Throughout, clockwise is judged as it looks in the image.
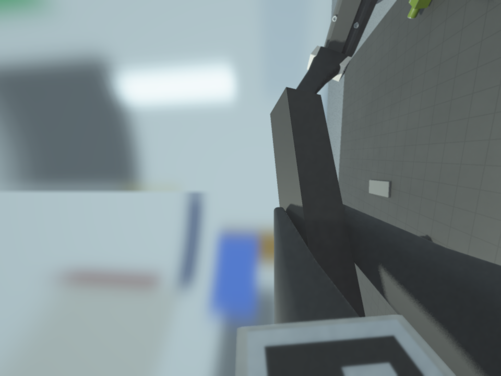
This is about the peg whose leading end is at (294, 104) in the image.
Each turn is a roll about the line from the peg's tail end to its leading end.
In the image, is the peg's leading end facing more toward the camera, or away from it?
Away

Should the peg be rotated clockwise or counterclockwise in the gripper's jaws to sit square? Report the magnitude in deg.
16.5 deg counterclockwise

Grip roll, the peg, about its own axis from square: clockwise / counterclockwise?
Clockwise
